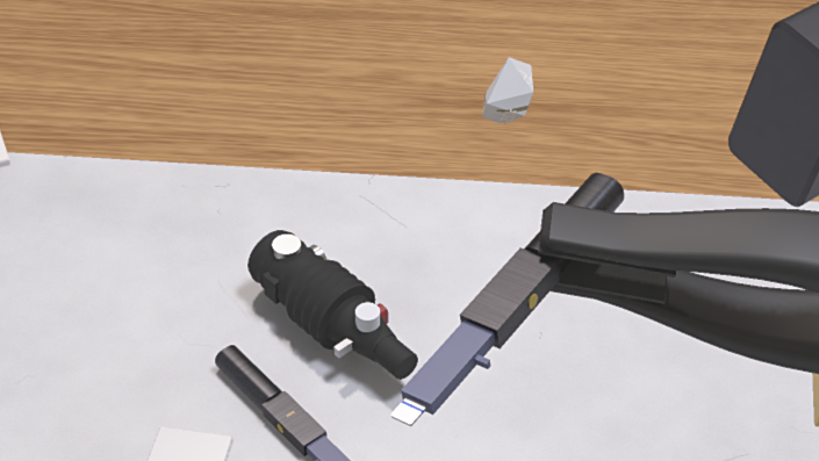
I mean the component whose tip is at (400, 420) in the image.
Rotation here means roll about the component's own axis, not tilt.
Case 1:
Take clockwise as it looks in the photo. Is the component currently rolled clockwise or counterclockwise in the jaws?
Counterclockwise

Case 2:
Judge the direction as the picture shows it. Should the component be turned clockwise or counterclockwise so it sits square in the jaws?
Clockwise

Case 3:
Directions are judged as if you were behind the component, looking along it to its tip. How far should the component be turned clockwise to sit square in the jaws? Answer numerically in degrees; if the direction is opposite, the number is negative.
-16.9

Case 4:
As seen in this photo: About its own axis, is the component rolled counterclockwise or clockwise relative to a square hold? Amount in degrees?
Counterclockwise, 16.9 degrees
